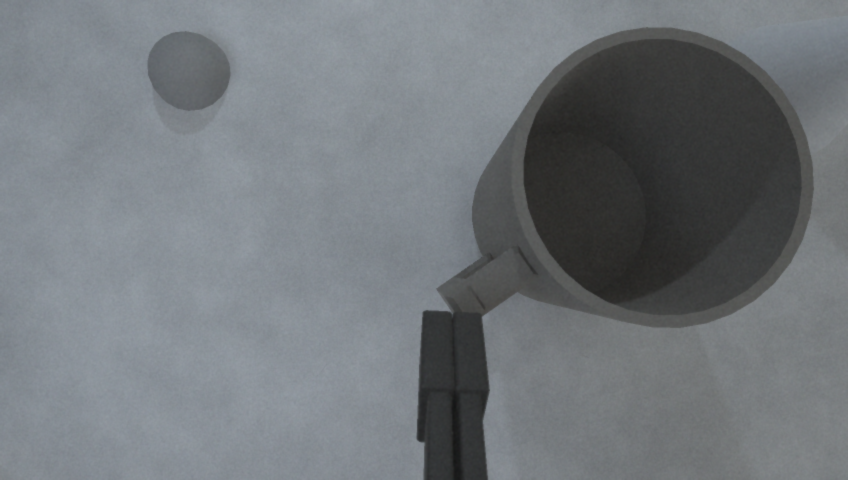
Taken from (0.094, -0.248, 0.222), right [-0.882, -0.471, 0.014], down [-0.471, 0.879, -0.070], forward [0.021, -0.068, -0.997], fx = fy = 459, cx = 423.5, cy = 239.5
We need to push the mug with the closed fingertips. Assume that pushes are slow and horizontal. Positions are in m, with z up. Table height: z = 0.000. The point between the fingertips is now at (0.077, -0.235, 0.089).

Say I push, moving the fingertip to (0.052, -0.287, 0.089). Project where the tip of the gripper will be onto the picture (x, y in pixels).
(606, 223)

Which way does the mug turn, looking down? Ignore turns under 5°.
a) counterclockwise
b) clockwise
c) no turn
c
